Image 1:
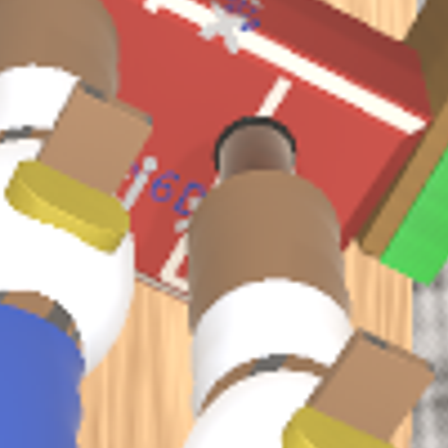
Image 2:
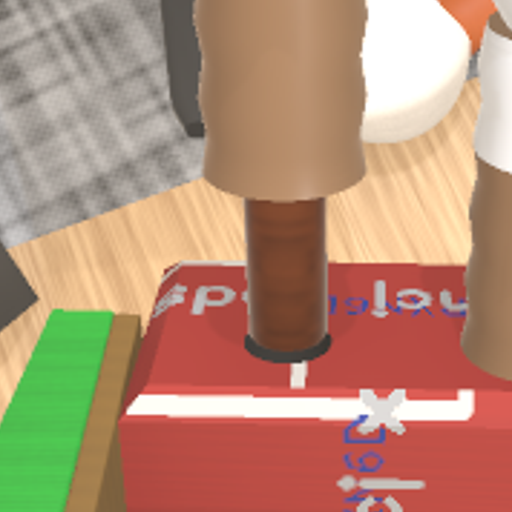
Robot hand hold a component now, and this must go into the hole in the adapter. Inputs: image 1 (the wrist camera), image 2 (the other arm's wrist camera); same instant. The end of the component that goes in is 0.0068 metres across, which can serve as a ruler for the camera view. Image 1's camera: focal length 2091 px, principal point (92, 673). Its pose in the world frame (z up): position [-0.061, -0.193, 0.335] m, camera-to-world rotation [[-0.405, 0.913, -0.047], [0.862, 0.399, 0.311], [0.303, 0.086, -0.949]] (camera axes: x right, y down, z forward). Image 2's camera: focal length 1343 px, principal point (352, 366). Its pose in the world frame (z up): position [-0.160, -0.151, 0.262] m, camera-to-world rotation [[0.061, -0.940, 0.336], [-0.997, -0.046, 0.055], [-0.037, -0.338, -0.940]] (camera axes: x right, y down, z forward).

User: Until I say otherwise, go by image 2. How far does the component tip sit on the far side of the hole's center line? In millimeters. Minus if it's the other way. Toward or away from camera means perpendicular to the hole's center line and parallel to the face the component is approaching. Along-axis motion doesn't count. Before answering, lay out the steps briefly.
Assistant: Image 2: tip at (288, 332), hole at (287, 341)
Image 1: tip at (255, 158), hole at (255, 154)
Let g be the gap along the axis, d the offset away from image 2's camera, and s the offset to the right in image 2
s ≈ 0.0 mm
In image 2 it looks 0.7 mm out along the axis: 0.87 g + 0.5 d = 0.7
In image 1 it looks 0.3 mm out along the axis: 0.44 g + 0.77 d - 0.46 s = 0.3
Solving: g = 0.9 mm, d = -0.1 mm
Answer: -0.1
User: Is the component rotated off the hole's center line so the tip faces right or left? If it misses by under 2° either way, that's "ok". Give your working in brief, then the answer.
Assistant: Tip at (288, 332)
20 mm back along its center line: (283, 111)
If it were straight, that would be at (284, 112)
The difference has a component of 1.3 px left
At about 12.76 px/mm, that's 1.3 / 12.76 = 0.1 mm
Its rear end leans asin(0.1 / 20) = 0° that way
Answer: ok
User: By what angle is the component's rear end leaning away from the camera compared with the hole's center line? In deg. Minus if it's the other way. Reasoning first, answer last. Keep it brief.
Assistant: Tip at (288, 332)
20 mm back along its center line: (283, 111)
If it were straight, that would be at (284, 112)
The difference has a component of 0.3 px away from the camera
At about 4.47 px/mm, that's 0.3 / 4.47 = 0.1 mm
Its rear end leans asin(0.1 / 20) = 0° that way
Answer: 0
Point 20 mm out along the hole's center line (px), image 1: (264, 262)
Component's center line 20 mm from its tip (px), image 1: (265, 267)
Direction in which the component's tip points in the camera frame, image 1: [0.02, -0.65, 0.76]
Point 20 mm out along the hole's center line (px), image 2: (284, 122)
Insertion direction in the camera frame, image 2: [-0.01, 0.86, 0.52]
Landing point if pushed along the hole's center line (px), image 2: (288, 341)
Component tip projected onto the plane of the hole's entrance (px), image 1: (255, 153)
